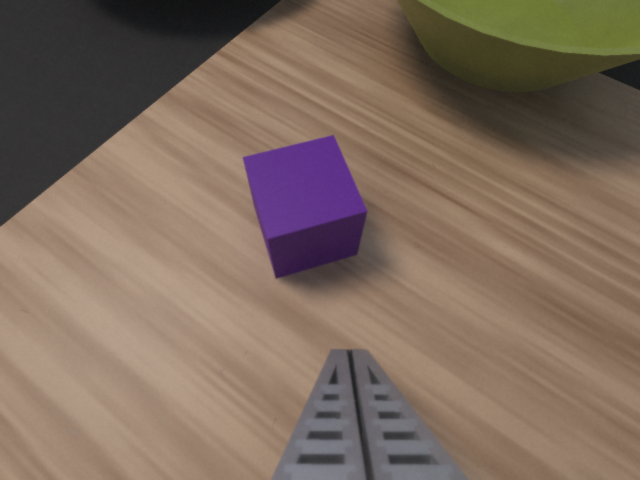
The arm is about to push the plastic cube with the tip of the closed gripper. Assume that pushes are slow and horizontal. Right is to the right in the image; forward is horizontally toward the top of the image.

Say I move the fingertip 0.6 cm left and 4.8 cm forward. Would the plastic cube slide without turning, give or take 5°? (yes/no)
no

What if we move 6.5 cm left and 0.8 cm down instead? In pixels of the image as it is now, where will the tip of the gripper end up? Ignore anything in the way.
[124, 372]

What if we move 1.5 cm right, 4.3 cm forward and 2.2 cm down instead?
[379, 261]
